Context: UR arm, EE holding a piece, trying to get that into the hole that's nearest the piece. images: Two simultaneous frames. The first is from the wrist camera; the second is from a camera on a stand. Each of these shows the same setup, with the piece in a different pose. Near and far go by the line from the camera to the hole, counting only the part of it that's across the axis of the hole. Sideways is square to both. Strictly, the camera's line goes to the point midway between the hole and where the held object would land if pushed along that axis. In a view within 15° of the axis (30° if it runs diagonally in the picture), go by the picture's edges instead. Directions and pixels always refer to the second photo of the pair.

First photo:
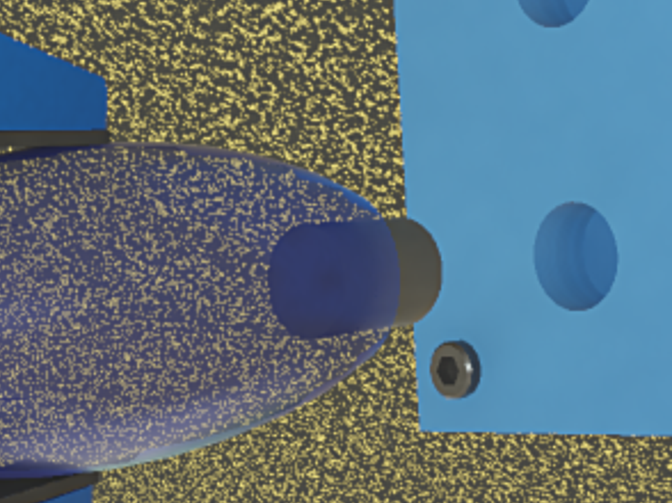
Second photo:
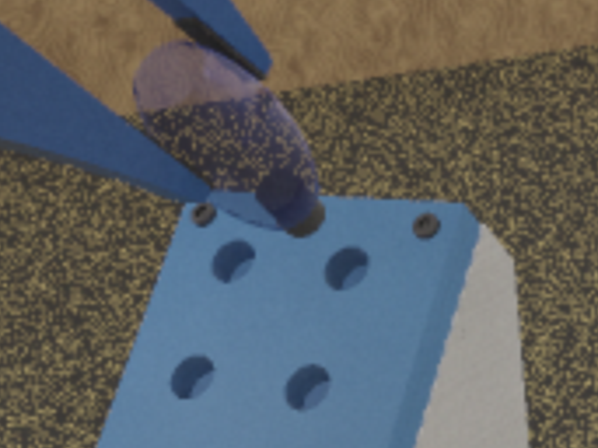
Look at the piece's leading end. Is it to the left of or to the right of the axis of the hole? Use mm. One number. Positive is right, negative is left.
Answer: 0.8
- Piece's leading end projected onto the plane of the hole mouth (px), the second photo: [354, 270]
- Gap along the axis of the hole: 17.9 mm

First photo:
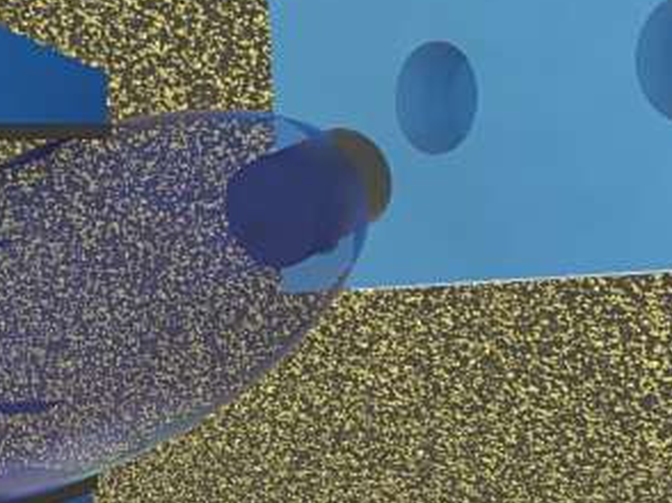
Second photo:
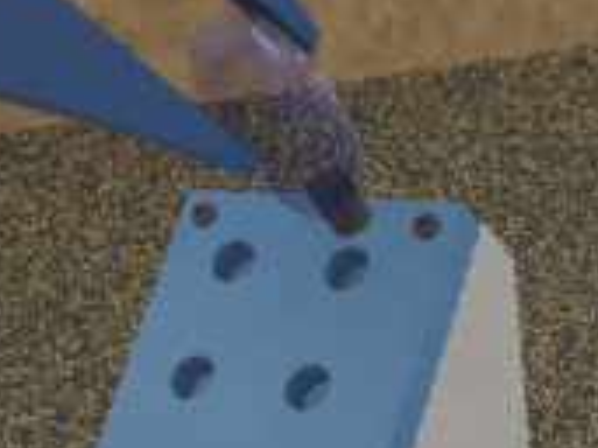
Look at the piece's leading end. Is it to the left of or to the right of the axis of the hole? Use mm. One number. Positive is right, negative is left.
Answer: 6.6
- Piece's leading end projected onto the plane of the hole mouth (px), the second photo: [370, 240]
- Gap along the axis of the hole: 6.5 mm
